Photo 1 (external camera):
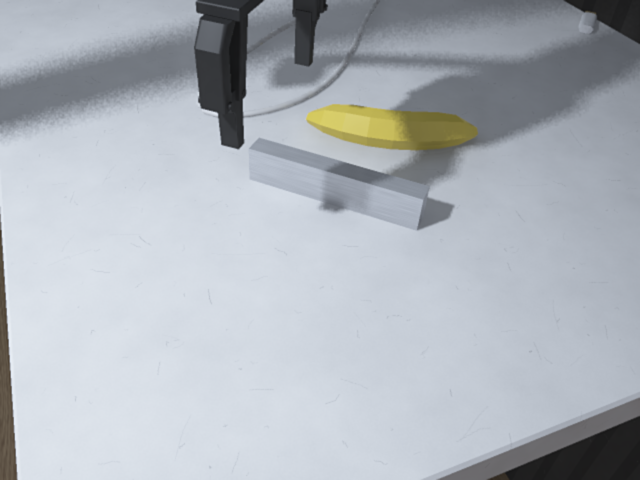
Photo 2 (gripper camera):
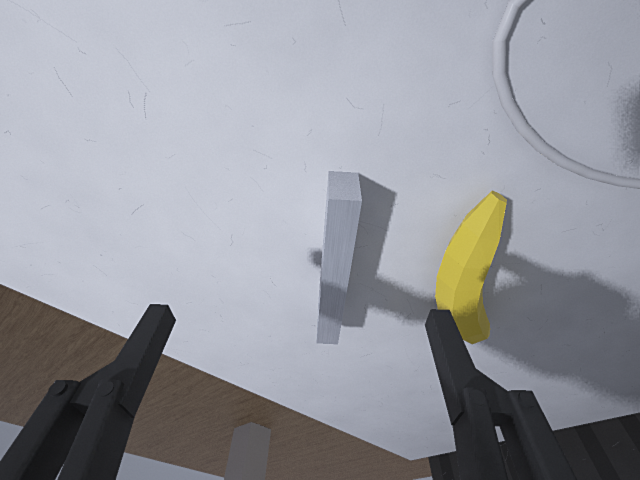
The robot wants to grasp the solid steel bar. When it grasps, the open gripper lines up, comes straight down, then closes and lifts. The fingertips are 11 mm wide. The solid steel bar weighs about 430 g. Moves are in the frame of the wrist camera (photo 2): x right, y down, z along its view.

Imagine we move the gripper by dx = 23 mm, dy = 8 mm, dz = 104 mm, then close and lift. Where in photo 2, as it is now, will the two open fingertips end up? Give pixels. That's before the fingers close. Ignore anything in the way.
(270, 290) and (410, 293)

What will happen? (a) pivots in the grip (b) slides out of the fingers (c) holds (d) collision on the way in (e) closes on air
c

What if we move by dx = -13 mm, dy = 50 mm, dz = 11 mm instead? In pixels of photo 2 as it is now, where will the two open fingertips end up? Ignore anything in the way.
(156, 420) and (389, 425)

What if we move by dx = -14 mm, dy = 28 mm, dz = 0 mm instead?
(137, 381) and (392, 387)

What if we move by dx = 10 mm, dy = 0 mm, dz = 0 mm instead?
(197, 312) and (452, 317)

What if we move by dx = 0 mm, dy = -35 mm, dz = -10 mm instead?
(159, 226) and (436, 230)

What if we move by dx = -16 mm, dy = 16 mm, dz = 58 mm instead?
(191, 318) and (366, 321)

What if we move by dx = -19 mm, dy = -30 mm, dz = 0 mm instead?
(124, 239) and (378, 243)

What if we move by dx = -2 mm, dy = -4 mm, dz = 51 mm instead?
(209, 285) and (392, 288)

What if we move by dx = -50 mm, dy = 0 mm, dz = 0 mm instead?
(49, 312) and (303, 317)
